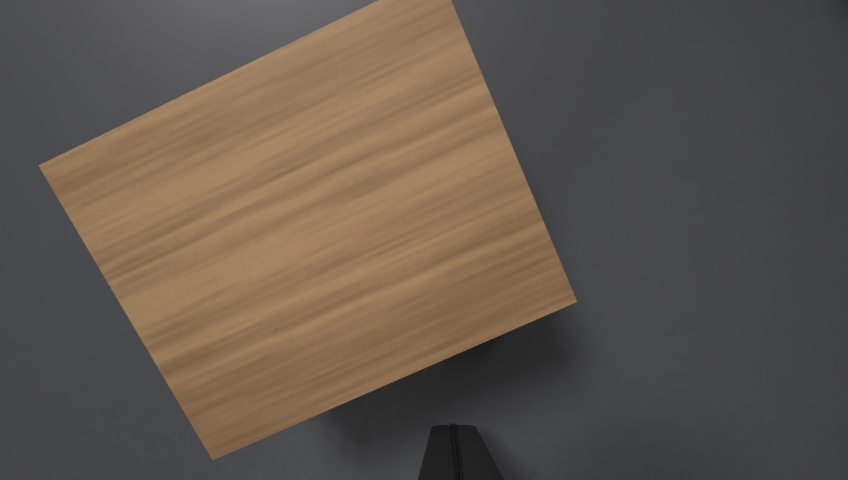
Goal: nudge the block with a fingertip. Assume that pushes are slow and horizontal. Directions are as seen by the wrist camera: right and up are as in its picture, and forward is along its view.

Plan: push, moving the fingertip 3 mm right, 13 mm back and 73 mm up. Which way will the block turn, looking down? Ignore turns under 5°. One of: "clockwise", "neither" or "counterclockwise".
counterclockwise
